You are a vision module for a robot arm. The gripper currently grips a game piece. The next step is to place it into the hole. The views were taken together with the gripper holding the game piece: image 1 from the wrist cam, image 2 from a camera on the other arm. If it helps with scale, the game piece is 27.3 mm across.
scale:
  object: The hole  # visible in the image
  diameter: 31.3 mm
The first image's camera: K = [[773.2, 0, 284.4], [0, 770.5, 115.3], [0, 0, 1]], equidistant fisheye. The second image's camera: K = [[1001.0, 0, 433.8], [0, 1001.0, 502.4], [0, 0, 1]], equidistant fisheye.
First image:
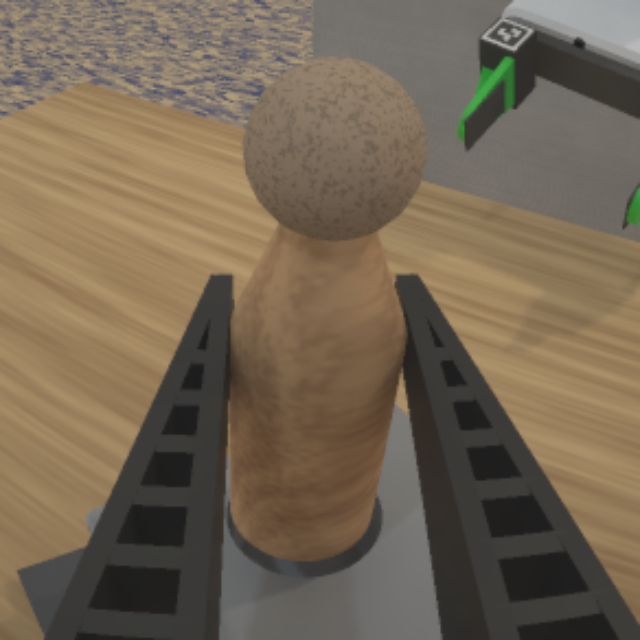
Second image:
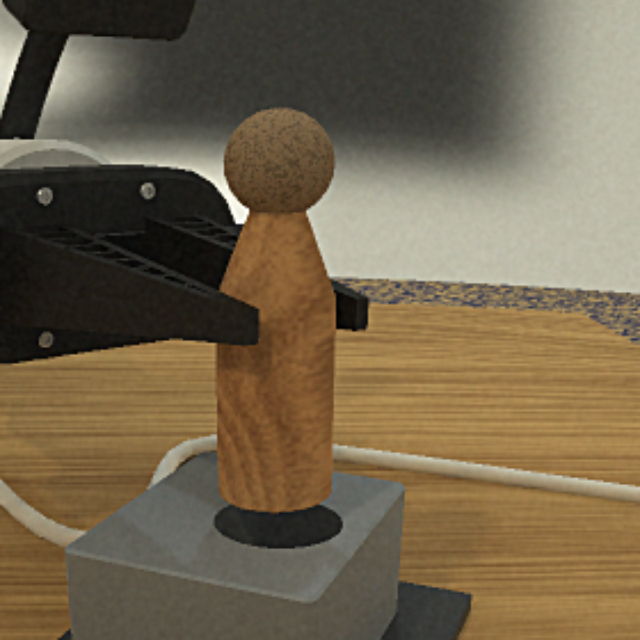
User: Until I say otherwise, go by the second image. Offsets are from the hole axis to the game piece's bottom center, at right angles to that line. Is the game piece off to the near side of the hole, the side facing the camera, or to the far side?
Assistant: far
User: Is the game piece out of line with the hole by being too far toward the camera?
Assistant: No
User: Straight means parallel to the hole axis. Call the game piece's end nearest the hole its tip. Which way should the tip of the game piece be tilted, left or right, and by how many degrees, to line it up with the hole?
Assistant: Left, 2 degrees
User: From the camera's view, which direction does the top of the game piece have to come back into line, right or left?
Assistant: Right
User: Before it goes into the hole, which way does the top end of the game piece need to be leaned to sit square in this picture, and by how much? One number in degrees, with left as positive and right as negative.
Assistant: -2°
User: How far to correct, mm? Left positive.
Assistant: -1.0 mm
